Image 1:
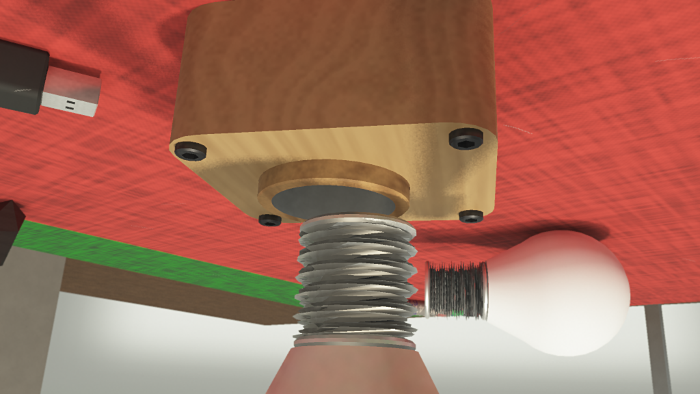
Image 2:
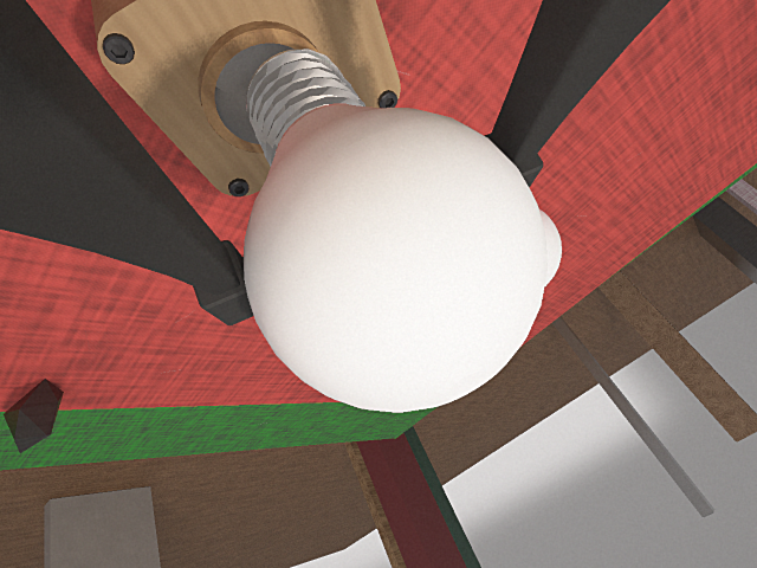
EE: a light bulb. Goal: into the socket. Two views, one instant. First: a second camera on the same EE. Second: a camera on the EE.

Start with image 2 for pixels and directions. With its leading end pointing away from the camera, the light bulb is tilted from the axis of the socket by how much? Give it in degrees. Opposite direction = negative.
0
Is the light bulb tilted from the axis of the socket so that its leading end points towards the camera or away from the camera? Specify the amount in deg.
0°
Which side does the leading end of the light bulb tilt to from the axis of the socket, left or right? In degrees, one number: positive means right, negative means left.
-1
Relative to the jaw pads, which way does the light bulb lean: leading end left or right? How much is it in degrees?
1° left
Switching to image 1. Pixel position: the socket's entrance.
[333, 205]
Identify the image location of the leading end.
[357, 227]
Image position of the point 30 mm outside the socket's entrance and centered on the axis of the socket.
[326, 345]
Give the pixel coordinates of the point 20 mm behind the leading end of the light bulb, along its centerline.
[355, 321]
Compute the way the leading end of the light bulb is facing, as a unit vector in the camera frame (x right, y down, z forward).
[0.03, -0.95, 0.31]
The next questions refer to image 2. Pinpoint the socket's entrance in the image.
[270, 98]
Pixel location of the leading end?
[295, 98]
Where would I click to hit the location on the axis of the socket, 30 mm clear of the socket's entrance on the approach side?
[306, 168]
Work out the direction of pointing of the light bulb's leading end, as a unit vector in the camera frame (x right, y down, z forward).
[-0.41, -0.74, 0.54]
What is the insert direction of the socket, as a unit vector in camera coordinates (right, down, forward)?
[-0.40, -0.74, 0.55]
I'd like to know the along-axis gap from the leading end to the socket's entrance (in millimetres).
4.9
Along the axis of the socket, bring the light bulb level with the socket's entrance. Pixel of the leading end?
[289, 88]
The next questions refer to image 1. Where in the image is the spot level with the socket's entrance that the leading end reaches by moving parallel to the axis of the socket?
[358, 205]
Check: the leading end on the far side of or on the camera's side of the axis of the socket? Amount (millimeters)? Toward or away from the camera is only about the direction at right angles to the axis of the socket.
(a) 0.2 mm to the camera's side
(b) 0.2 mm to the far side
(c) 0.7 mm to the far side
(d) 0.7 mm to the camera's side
d
